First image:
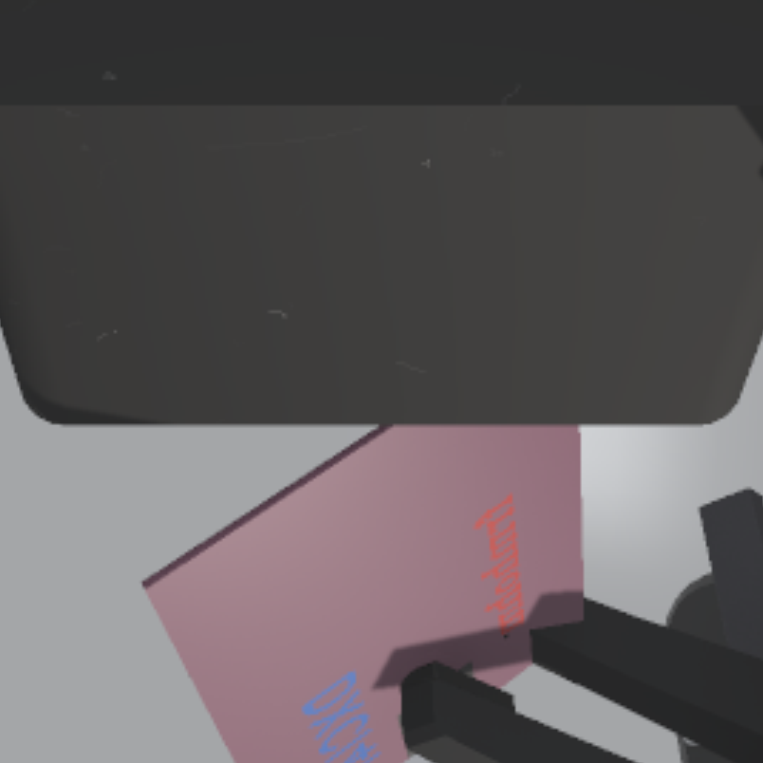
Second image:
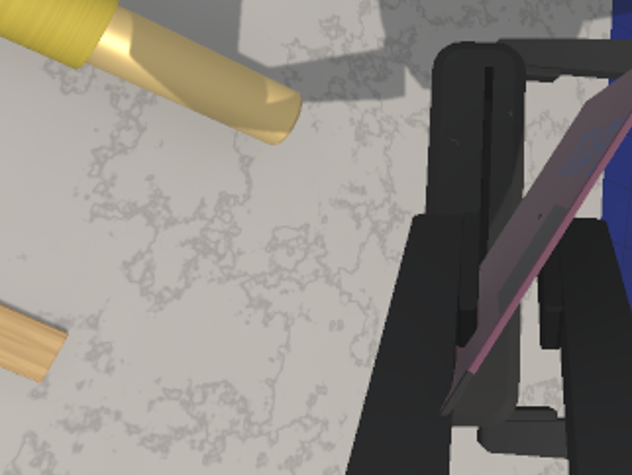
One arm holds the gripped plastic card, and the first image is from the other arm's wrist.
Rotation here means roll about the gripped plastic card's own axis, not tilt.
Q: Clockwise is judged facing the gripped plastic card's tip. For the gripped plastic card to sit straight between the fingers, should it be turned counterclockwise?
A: no
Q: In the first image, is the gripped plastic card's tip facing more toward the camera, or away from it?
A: toward
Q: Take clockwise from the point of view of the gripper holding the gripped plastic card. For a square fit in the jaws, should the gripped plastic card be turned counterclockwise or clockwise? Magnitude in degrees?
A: counterclockwise, 32°
